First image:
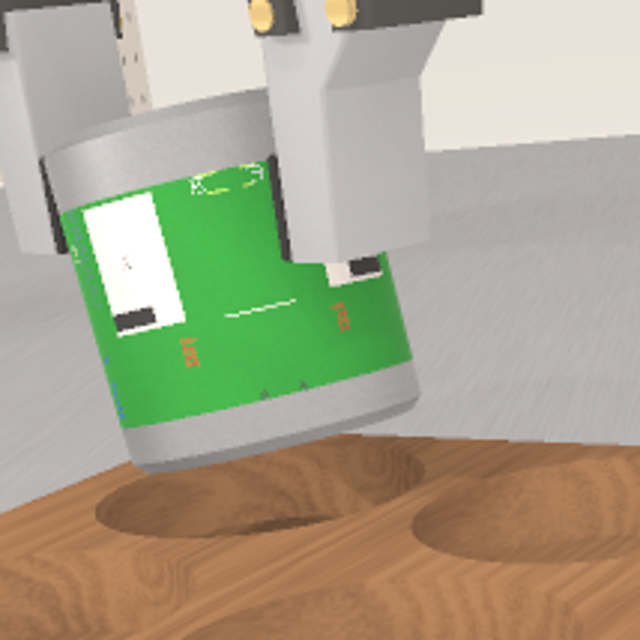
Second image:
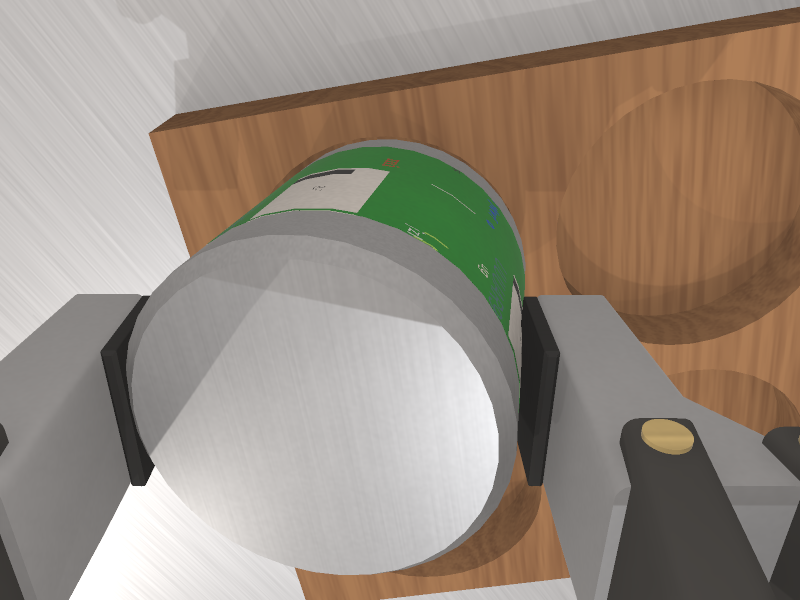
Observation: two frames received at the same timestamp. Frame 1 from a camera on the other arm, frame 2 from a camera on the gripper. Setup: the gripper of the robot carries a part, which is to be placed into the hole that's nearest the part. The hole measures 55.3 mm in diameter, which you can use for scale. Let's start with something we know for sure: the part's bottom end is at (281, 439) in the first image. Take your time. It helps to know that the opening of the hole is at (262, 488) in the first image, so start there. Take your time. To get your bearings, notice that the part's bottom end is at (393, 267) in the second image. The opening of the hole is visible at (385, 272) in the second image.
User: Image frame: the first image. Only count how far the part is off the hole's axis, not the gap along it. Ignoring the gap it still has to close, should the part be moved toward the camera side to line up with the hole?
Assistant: Yes

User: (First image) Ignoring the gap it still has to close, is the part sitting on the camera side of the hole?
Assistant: No

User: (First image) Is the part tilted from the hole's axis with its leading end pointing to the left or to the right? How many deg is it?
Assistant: Right, 6 degrees

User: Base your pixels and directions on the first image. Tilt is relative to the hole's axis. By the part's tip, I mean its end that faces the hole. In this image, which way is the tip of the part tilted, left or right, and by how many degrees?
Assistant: Right, 6 degrees

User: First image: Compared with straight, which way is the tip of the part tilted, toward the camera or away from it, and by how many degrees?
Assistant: Toward the camera, 9°

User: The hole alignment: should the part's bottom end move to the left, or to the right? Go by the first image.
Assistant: Left

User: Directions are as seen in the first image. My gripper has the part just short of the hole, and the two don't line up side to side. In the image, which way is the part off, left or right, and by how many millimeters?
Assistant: Right, 4.4 mm
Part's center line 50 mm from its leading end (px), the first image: (198, 135)
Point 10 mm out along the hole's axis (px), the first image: (252, 429)
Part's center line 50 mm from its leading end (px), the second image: (315, 420)
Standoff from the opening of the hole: 7.5 mm
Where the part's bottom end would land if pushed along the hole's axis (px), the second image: (394, 252)
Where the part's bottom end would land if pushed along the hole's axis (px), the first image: (288, 482)

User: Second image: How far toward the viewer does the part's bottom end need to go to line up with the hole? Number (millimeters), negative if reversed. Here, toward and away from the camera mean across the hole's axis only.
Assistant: -4.4

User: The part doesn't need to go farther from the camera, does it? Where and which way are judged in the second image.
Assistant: Yes, it does.

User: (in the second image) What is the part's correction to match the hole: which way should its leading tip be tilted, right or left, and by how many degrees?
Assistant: Left, 11 degrees

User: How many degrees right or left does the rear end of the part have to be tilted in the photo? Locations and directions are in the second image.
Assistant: 11° right.

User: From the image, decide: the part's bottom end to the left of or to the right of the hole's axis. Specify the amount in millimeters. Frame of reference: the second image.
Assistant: Right, 1.6 mm

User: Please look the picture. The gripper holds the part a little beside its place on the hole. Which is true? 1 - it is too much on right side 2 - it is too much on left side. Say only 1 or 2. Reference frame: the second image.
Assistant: 1
